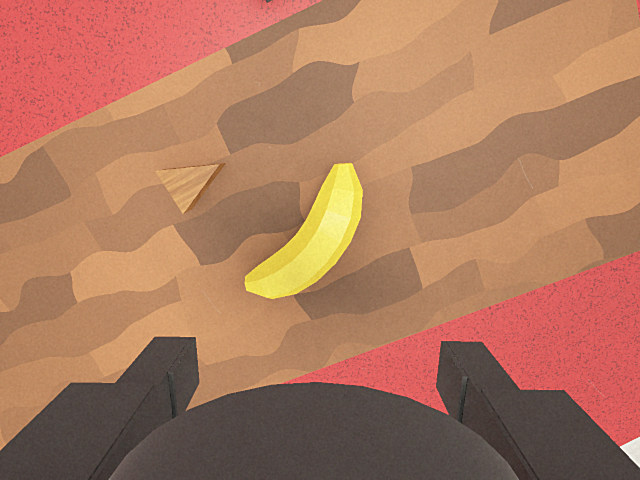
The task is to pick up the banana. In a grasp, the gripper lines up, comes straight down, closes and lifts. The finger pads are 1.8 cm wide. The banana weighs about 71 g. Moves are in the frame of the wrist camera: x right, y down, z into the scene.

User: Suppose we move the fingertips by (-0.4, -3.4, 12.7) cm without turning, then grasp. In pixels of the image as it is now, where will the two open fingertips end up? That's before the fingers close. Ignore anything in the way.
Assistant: (254, 249) and (372, 251)

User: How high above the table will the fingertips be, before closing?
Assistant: 2.5 cm

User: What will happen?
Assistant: It slips out of the fingers as they lift.
